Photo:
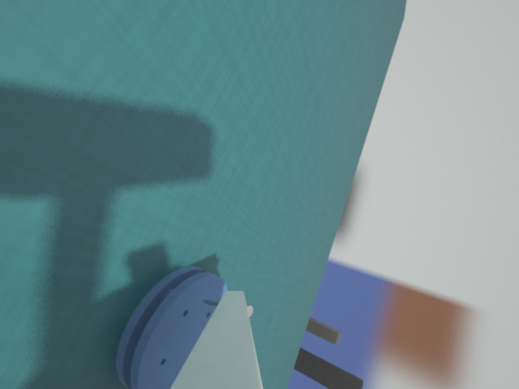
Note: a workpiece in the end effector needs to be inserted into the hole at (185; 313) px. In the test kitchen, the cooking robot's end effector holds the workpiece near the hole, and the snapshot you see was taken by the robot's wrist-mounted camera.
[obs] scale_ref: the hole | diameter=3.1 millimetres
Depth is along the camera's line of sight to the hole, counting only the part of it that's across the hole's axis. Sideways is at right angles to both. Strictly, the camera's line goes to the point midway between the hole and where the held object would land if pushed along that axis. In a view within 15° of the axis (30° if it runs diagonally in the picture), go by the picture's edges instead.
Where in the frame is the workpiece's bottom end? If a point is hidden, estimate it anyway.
(202, 301)

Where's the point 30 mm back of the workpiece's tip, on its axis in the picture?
(246, 310)

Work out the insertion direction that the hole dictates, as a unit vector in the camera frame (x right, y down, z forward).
[-0.86, -0.22, 0.45]

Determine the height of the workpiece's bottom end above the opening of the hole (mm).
7.7 mm

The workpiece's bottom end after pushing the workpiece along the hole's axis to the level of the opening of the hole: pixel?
(191, 295)

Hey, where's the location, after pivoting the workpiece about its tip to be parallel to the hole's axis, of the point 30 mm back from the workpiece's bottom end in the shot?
(251, 327)

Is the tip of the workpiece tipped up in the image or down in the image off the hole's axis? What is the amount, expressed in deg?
down, 9 degrees

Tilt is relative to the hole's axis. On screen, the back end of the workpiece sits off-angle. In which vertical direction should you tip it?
Down

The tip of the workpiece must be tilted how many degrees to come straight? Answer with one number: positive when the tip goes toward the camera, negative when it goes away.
+19°

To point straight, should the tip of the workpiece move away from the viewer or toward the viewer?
toward

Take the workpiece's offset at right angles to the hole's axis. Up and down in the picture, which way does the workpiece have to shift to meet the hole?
Down

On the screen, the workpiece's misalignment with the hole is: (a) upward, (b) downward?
(a) upward
